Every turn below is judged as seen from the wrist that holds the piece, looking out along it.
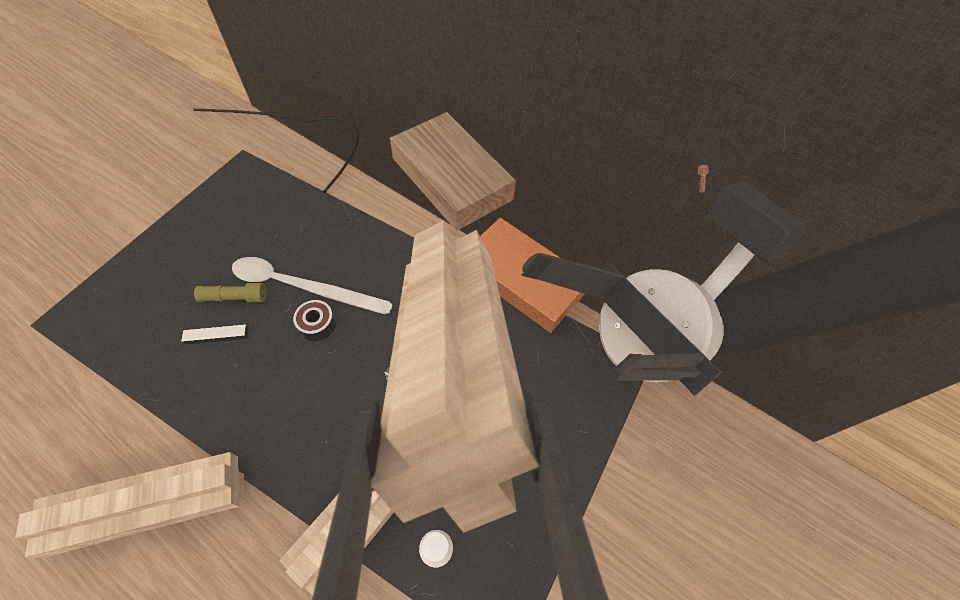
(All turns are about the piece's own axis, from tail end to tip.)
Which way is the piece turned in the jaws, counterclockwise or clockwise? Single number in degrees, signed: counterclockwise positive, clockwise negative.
27
